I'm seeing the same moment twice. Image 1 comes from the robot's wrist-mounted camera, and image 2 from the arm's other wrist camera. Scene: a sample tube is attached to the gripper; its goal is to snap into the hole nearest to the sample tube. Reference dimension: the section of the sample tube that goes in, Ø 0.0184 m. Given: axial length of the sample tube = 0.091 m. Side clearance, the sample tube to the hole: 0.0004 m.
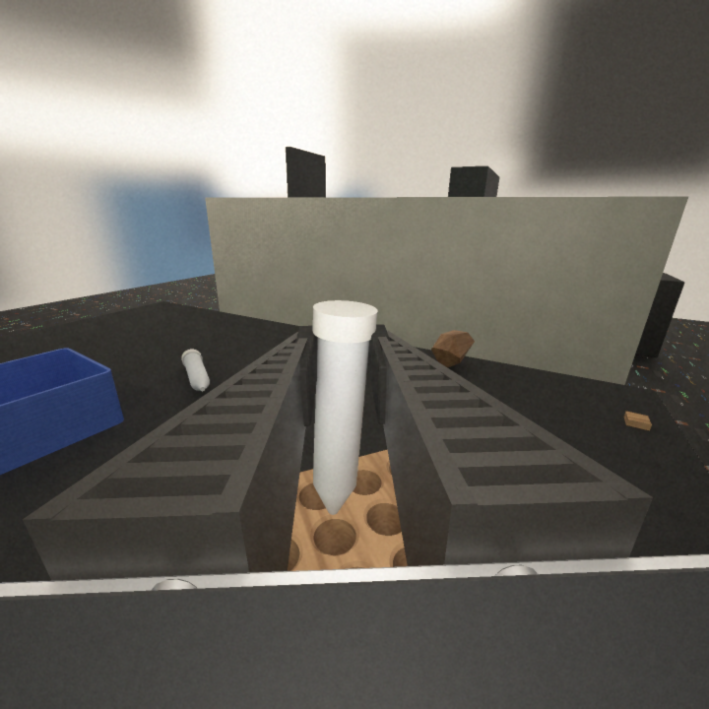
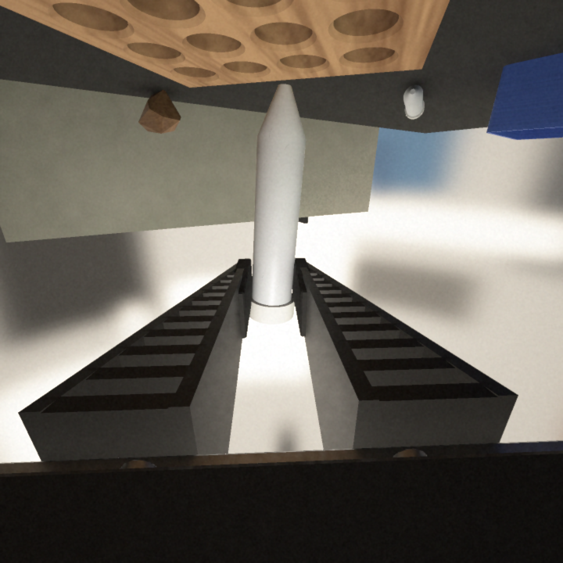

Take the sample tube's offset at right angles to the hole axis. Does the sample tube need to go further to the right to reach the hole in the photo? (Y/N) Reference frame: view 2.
N
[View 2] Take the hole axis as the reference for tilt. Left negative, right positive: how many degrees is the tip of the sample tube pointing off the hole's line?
3°
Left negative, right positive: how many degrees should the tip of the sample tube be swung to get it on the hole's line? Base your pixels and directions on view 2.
-3°
